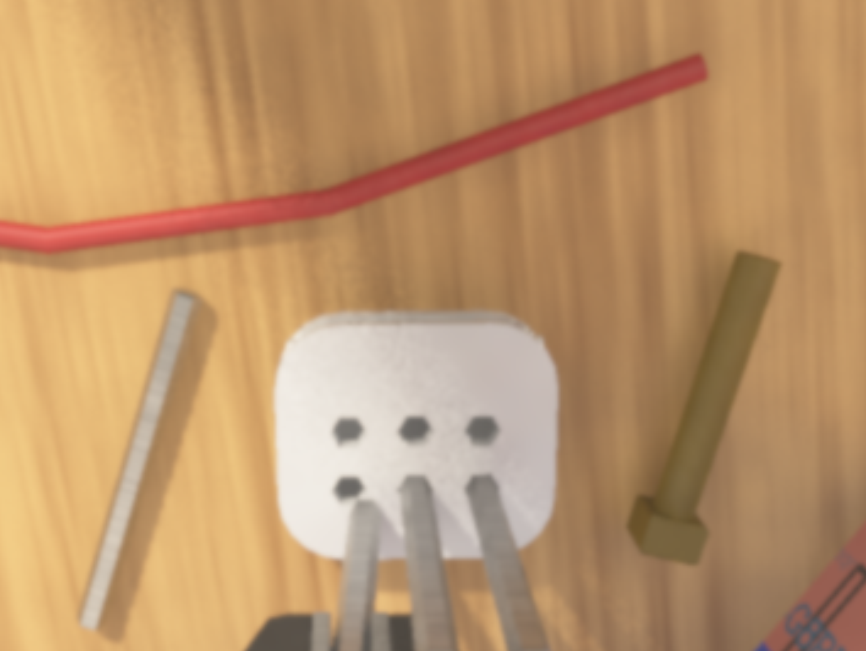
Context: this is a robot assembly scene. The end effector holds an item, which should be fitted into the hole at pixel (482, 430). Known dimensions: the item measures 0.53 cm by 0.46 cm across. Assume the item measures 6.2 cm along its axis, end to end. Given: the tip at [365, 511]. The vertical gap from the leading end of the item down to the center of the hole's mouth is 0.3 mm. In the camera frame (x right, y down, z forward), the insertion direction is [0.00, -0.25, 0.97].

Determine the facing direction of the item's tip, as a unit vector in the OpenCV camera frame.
[0.06, -0.30, 0.95]
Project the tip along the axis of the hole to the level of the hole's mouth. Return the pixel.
[365, 510]
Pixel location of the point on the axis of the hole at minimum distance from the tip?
[482, 431]
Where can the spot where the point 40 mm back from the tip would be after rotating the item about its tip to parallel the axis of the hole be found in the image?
[368, 632]
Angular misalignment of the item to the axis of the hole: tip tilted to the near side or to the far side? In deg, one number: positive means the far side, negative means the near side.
-2
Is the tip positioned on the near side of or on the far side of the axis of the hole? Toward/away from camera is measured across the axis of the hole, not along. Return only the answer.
Far side
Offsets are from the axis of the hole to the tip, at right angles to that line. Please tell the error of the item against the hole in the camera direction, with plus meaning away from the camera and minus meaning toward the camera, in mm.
+10 mm
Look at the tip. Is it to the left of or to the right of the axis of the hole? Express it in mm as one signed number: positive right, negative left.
-21
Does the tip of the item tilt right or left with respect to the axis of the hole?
Right
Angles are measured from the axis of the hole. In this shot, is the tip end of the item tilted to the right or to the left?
It's tilted to the right.
